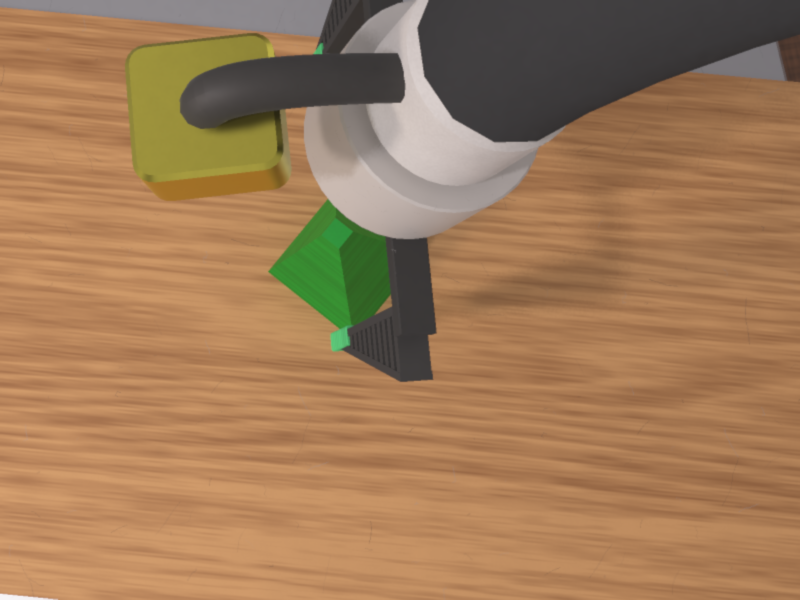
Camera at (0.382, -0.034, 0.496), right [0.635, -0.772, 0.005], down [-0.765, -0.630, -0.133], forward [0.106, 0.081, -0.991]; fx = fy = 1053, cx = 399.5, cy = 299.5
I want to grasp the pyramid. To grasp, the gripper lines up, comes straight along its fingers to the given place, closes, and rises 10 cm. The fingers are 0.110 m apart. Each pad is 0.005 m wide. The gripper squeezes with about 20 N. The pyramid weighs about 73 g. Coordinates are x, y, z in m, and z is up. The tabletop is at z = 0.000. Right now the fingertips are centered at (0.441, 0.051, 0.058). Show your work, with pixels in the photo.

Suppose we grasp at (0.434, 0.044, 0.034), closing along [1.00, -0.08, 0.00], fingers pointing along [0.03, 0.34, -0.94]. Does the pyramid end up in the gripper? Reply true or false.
Open fingertips: (245, 327) and (418, 153)
Their height above the table: 0.034 m
Way in: clear.
The fingers overlap it by 0.039 m from their tips.
Width at the pads: 0.031 m
Once gripped, the pads press on it about 20° from head-on.
Weight: about 73 g
Center of mass: (343, 255)
The pads can hold that.
Answer: true
